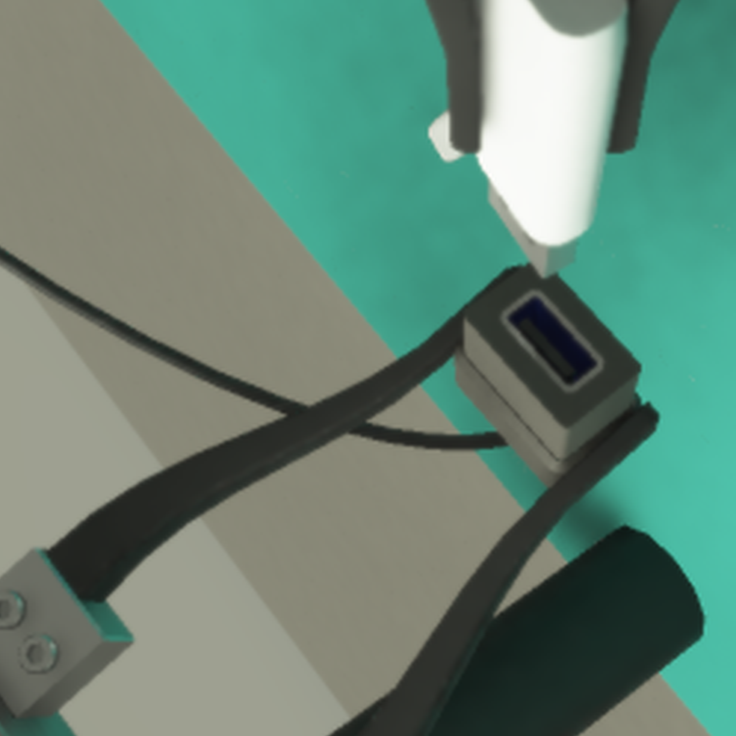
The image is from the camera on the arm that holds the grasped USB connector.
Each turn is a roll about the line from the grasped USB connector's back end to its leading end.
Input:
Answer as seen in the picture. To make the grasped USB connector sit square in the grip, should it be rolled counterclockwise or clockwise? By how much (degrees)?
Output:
32 deg clockwise

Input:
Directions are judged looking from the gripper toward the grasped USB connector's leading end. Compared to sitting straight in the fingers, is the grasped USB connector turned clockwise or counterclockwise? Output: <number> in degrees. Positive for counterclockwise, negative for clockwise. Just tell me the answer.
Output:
32

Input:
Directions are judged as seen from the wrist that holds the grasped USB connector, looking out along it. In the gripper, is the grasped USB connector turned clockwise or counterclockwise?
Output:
Counterclockwise

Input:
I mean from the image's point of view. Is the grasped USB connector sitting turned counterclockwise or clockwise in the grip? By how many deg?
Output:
32 deg counterclockwise
